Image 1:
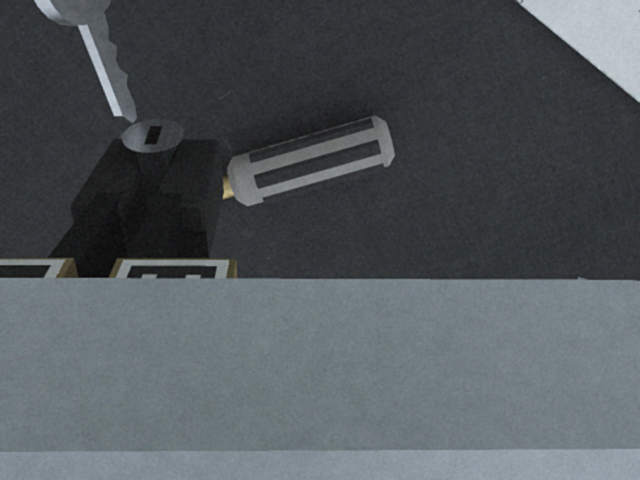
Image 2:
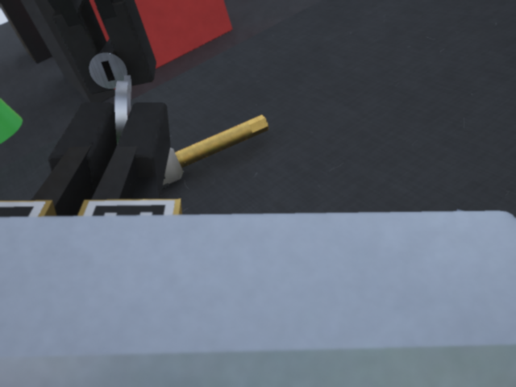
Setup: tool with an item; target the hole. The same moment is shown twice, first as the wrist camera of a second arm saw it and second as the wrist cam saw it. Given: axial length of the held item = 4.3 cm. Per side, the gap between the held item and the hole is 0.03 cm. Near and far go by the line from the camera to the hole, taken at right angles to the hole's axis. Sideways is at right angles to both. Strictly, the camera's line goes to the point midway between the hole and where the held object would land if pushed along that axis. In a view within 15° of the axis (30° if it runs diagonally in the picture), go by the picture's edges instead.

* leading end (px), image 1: (130, 120)
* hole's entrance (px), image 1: (153, 135)
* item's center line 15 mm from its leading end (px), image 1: (104, 51)
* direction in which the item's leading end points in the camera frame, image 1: [0.12, 0.73, 0.68]
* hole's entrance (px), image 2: (108, 71)
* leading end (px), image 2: (128, 81)
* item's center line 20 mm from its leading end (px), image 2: (125, 104)
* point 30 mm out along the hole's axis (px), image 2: (85, 109)
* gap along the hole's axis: 0.5 mm
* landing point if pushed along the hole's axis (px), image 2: (128, 81)
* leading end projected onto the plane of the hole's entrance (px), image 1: (131, 122)

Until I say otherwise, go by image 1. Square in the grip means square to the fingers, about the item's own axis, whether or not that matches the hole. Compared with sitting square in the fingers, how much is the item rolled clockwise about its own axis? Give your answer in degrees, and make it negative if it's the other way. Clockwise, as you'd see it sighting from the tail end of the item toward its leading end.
4

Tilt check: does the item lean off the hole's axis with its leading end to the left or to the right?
right

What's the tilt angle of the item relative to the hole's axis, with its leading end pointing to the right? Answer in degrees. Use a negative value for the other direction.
8

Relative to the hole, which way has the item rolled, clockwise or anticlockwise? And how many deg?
clockwise, 16°

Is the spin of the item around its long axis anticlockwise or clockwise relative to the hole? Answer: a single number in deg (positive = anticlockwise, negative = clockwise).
-16

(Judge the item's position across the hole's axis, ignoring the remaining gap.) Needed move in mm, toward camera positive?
6.0 mm

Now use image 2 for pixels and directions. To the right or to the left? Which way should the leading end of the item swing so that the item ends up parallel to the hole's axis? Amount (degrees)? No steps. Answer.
right, 6°

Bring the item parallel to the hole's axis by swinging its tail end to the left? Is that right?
yes
